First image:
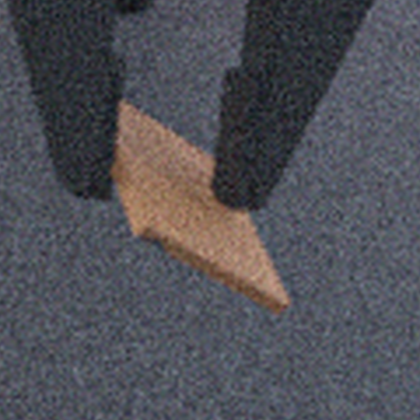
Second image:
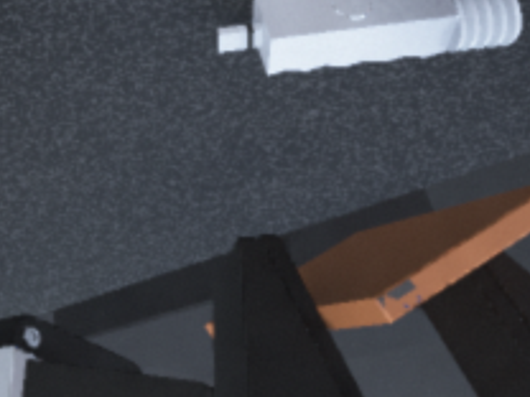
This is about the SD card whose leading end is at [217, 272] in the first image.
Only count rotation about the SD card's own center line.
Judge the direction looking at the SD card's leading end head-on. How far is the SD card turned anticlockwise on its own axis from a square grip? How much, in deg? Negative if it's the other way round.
-26
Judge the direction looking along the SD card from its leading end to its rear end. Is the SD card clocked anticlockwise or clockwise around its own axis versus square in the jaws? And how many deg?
Clockwise, 26°
